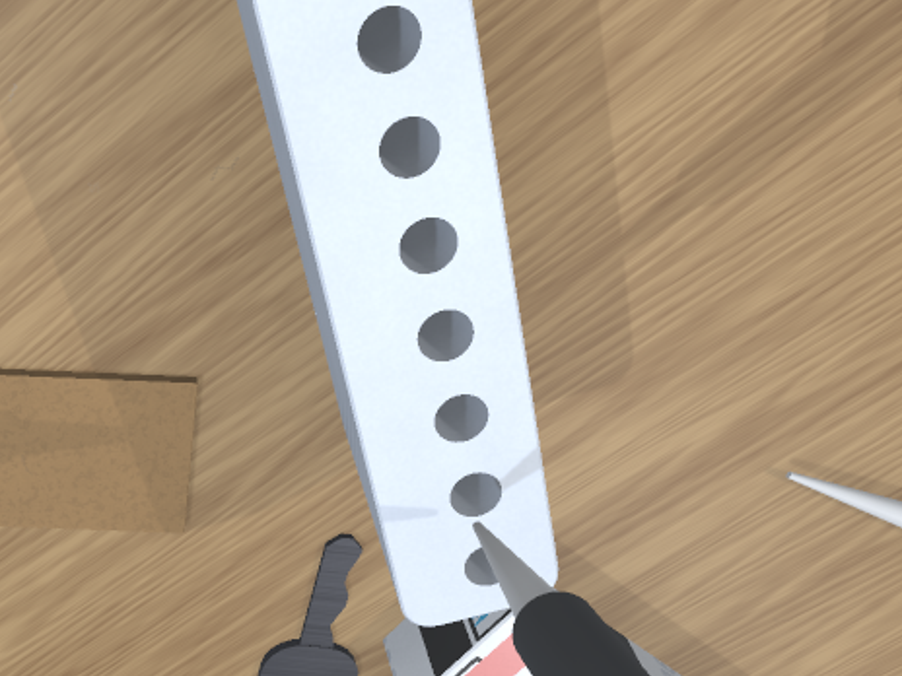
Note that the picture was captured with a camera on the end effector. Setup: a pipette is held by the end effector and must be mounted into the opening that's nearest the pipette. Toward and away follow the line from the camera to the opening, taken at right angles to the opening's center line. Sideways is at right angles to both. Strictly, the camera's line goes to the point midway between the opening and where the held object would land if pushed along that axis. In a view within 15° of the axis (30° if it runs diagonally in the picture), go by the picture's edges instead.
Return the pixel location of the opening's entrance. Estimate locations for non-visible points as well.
[475, 494]

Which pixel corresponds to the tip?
[477, 525]

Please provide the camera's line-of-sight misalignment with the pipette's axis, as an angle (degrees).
20.7

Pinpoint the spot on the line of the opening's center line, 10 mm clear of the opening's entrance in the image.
[490, 526]

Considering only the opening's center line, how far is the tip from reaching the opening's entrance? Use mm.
8 mm

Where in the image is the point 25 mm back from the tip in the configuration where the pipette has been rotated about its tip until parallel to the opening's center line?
[516, 616]

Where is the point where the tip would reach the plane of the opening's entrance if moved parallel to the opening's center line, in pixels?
[465, 500]

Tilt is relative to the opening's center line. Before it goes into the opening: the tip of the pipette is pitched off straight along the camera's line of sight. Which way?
Away from the lens

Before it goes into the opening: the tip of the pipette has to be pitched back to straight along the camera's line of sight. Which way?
Toward the lens

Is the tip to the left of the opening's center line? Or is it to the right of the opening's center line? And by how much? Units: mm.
2 mm left

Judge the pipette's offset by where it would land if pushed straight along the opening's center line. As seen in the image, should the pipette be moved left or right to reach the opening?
Right
